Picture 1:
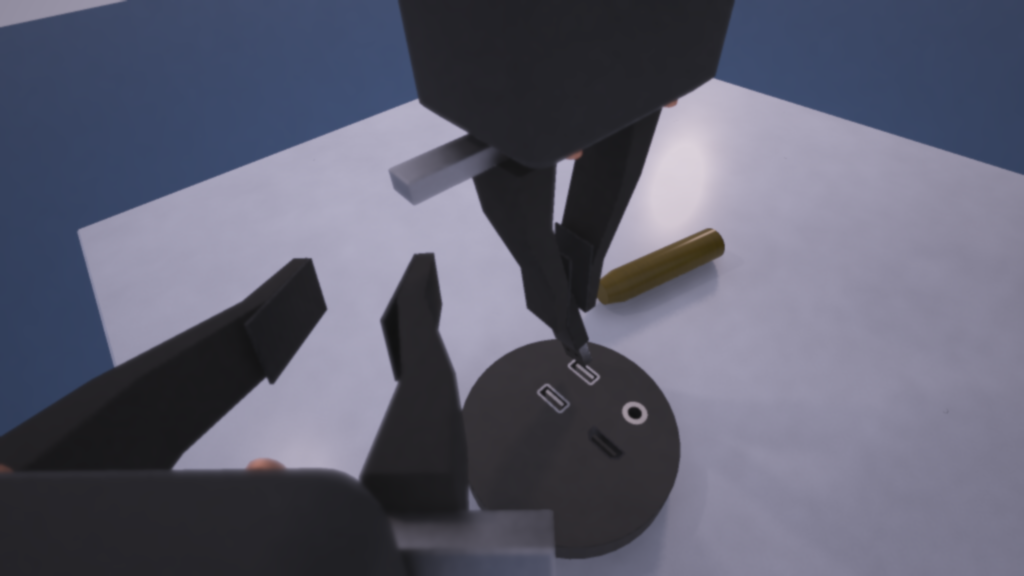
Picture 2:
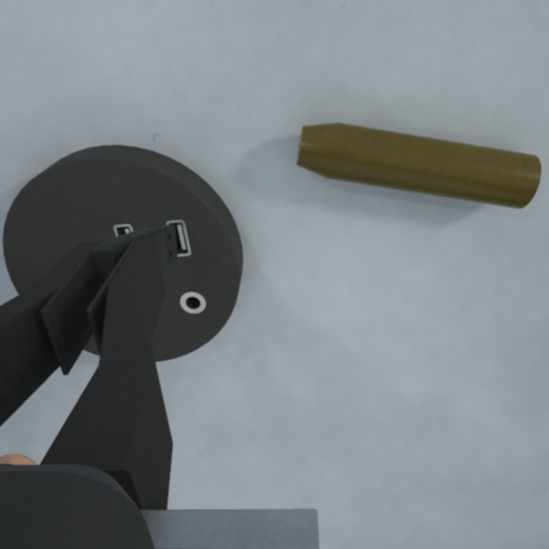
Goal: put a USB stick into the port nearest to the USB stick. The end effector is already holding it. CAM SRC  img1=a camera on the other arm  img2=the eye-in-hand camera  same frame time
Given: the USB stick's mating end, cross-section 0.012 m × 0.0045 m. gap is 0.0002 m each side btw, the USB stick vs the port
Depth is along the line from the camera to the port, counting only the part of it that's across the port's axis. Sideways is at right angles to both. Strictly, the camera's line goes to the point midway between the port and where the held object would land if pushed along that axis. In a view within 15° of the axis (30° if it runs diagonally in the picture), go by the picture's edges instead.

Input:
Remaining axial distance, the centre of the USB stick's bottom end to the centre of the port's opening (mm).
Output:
8.3 mm
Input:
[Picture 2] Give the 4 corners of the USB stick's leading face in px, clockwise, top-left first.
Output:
(162, 224), (175, 224), (178, 259), (165, 259)
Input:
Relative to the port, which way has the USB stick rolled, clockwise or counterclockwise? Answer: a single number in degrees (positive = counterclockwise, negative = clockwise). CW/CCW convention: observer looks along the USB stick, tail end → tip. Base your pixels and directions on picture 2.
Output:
-2
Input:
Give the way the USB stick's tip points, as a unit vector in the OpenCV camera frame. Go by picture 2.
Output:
[0.19, -0.25, 0.95]
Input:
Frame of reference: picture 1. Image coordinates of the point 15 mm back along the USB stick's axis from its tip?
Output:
(570, 334)
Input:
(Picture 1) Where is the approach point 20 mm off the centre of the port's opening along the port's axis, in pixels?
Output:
(586, 344)
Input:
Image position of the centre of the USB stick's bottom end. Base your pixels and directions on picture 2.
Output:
(170, 242)
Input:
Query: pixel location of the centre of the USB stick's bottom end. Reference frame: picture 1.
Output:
(579, 357)
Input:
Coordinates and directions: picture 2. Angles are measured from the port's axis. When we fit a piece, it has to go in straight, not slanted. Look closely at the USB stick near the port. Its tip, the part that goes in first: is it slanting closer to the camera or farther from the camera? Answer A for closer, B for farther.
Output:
B
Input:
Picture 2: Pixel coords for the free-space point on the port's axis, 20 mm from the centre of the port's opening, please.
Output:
(165, 266)
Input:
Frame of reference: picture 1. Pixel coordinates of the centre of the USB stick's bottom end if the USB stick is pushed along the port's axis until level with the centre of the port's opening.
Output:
(578, 368)
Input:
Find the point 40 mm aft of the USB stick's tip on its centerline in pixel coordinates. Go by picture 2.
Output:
(109, 270)
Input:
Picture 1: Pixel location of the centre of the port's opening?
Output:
(583, 371)
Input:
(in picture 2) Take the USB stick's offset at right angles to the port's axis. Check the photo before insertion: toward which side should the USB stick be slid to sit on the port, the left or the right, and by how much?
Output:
The right, 2.0 mm
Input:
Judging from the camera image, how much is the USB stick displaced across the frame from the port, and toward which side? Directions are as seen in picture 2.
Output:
2.0 mm toward the left
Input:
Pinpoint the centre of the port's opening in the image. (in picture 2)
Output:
(178, 238)
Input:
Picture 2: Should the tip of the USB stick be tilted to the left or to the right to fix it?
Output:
The tip should be tilted to the left.
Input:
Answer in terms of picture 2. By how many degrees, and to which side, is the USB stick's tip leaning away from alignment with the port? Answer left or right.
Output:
15 degrees, right
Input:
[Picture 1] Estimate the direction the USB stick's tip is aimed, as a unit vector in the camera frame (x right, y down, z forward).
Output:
[0.33, 0.73, 0.60]
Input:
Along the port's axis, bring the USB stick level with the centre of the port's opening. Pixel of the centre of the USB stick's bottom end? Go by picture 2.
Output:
(175, 231)
